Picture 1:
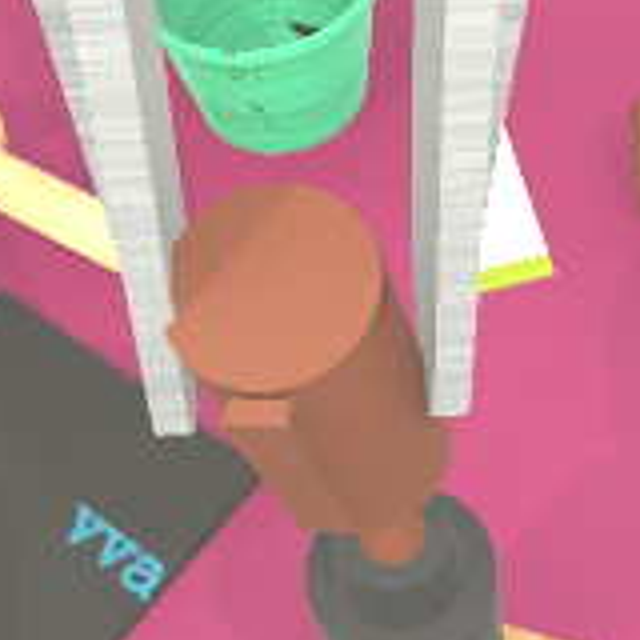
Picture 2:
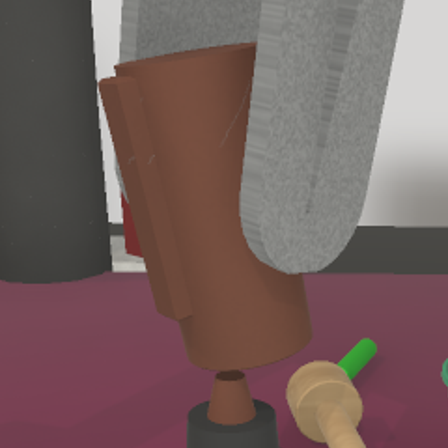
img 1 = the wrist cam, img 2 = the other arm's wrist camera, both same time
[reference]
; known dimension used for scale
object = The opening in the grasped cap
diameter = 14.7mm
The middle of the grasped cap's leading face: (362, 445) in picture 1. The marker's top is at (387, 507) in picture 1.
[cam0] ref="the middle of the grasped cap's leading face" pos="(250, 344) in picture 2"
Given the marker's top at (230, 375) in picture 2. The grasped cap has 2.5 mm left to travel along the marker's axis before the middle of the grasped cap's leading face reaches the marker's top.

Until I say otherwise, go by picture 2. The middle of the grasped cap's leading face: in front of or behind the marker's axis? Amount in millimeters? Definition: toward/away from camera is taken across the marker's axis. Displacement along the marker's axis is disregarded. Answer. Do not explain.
5 mm behind
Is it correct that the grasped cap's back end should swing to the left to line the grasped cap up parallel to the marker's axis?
No
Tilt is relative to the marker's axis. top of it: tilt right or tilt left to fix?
right
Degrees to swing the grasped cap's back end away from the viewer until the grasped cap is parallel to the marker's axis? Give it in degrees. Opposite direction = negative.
1
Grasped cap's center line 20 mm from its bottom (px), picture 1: (320, 373)
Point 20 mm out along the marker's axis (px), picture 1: (367, 411)
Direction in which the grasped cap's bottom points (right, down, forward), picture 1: [0.19, 0.44, 0.88]
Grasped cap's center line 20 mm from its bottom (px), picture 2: (221, 208)
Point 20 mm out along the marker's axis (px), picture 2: (223, 233)
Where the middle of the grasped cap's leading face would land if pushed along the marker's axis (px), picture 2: (251, 361)
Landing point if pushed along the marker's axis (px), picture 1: (364, 457)
